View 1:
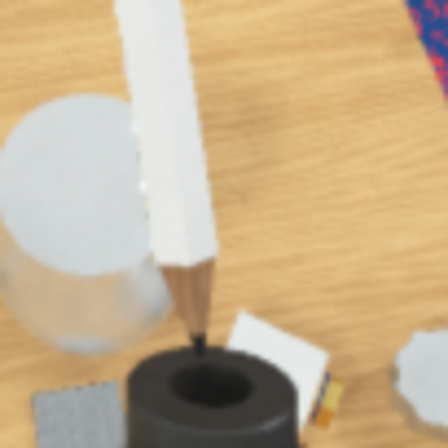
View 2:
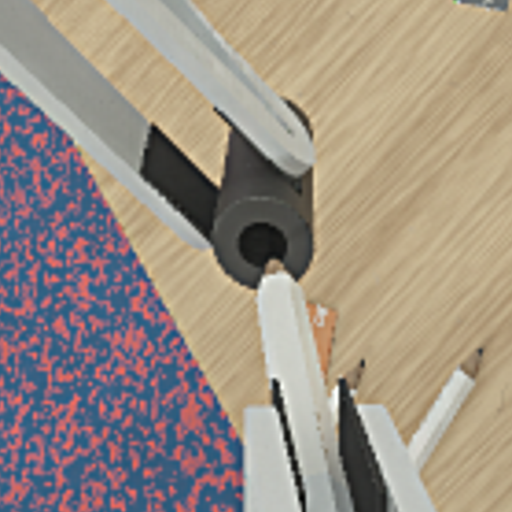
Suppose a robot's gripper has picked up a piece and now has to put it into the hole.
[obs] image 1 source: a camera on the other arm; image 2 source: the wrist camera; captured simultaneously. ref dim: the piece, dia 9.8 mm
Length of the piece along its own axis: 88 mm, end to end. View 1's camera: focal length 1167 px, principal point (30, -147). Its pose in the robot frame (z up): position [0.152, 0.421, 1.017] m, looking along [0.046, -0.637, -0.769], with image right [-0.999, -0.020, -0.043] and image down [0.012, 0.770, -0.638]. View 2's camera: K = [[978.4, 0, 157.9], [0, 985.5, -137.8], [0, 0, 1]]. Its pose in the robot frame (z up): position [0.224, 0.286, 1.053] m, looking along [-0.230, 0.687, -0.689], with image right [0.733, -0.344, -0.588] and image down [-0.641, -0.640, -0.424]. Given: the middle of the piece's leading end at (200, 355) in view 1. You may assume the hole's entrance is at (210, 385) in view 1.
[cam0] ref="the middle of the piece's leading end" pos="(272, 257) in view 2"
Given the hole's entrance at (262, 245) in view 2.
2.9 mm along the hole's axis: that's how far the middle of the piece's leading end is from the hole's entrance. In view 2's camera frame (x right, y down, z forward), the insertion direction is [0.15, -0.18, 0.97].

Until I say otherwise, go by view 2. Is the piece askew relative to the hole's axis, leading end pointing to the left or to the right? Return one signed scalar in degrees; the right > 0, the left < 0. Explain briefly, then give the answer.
Leading end at (272, 257)
50 mm back along its center line: (301, 409)
If it were straight, that would be at (262, 423)
The difference has a component of 37.6 px to the right
At about 5.88 px/mm, that's 37.6 / 5.88 = 6.4 mm
Its tail end leans asin(6.4 / 50) = 7° that way, so its leading end points to the left
Answer: -7
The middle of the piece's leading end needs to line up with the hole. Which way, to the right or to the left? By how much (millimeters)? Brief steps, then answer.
Leading end at (272, 257), hole at (262, 245)
Gap along the axis ≈ 2.9 mm
Pushed straight in, it lands at (272, 249)
Its miss has a component of 10.6 px to the right
Scale that way ≈ 4.47 px/mm
Offset = 10.6 / 4.47 = 2.4 mm
Answer: 2.4 mm left
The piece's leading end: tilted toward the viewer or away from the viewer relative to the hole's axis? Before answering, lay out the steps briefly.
Leading end at (272, 257)
50 mm back along its center line: (301, 409)
If it were straight, that would be at (262, 423)
The difference has a component of 17.3 px toward the viewer
At about 5.12 px/mm, that's 17.3 / 5.12 = 3.4 mm
Its tail end leans asin(3.4 / 50) = 4° that way, so its leading end points away from the viewer
Answer: away
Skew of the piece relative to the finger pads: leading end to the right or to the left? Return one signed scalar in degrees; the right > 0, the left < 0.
1
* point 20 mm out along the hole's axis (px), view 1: (210, 238)
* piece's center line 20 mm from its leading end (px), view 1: (178, 209)
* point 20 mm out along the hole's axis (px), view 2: (258, 299)
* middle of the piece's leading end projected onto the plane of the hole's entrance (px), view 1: (200, 376)
